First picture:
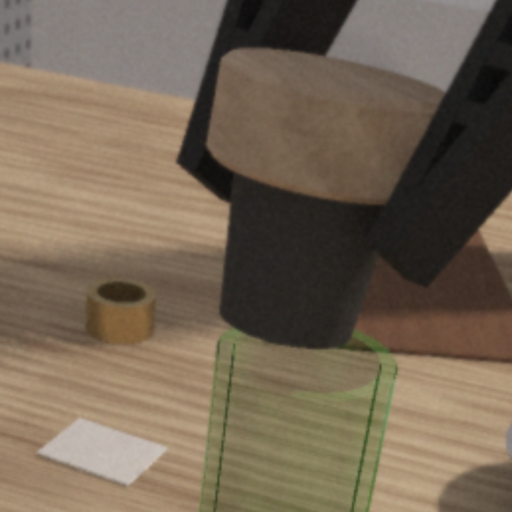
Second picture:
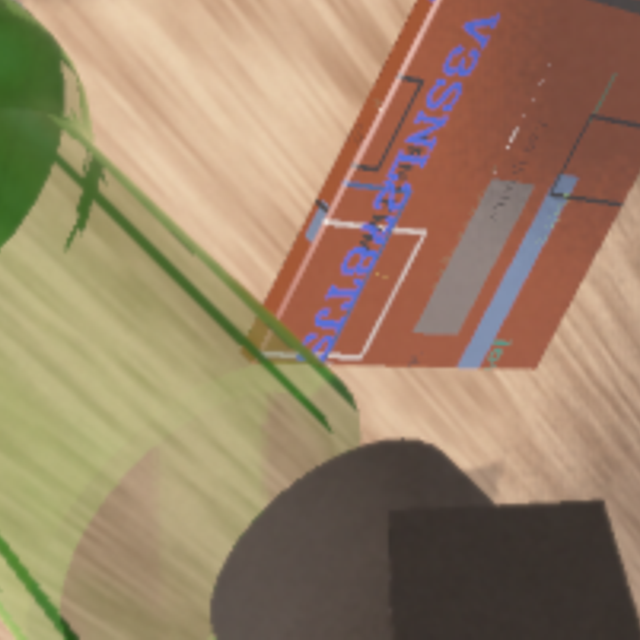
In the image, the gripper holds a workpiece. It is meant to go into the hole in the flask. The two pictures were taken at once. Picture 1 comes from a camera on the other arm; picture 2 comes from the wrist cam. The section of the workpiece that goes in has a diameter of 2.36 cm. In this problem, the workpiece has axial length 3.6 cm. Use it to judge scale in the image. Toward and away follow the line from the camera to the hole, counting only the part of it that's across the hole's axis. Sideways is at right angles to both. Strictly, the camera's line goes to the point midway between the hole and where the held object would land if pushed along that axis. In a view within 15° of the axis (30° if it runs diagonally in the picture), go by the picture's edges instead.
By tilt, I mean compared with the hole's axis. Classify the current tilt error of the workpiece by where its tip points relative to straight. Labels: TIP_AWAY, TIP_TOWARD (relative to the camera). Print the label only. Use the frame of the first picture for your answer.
TIP_TOWARD
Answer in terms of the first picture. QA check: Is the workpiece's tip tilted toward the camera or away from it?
The tip is tilted 6° toward the camera.
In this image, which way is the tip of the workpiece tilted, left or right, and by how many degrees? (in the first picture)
Left, 4 degrees
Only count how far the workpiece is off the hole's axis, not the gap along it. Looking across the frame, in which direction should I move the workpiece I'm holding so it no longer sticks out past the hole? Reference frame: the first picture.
To the right.
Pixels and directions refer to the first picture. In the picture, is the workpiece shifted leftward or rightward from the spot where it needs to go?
It's shifted leftward.
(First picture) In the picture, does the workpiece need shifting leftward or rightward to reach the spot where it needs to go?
It needs shifting rightward.
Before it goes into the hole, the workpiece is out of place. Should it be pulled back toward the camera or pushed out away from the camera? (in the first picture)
Pushed out
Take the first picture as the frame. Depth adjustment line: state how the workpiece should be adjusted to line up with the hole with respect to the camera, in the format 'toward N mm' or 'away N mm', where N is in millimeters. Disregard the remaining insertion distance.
away 5 mm
